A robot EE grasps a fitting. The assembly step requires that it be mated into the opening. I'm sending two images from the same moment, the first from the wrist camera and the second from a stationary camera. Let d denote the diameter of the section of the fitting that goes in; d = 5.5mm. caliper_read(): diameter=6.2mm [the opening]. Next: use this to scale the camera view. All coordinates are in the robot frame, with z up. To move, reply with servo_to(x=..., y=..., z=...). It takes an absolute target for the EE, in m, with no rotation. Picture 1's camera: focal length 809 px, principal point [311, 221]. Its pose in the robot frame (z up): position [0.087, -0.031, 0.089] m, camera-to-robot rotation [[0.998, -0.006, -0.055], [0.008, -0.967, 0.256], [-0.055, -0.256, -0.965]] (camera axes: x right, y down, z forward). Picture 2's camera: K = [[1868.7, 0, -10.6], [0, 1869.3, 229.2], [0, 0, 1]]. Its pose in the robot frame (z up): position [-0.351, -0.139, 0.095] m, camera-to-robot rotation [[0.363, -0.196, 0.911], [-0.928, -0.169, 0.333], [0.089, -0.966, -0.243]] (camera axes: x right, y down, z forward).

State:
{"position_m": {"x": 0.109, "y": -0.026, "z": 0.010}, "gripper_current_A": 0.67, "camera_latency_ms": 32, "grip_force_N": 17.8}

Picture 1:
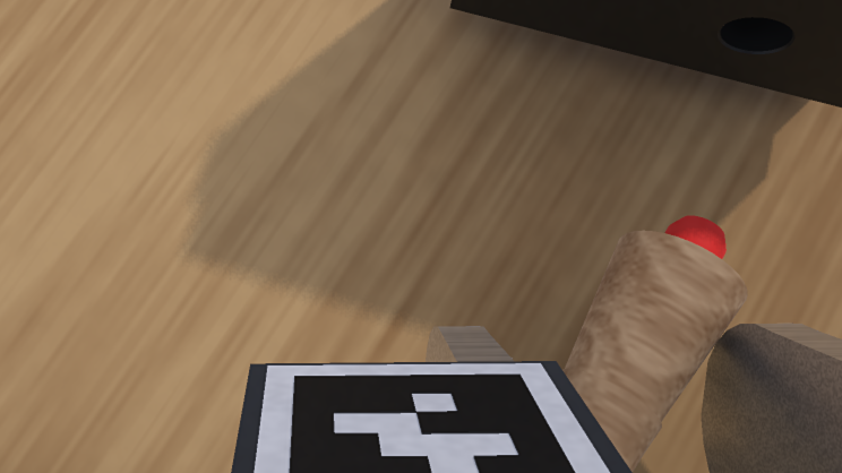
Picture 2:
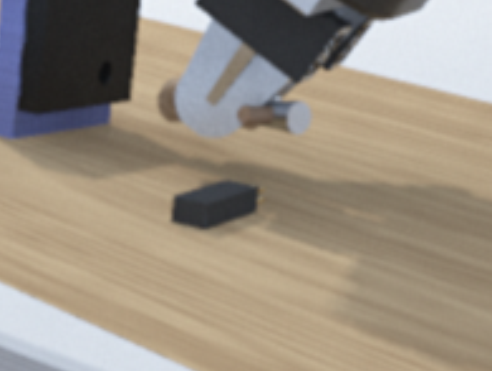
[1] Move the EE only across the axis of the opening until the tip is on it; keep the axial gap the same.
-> servo_to(x=0.109, y=-0.026, z=0.013)
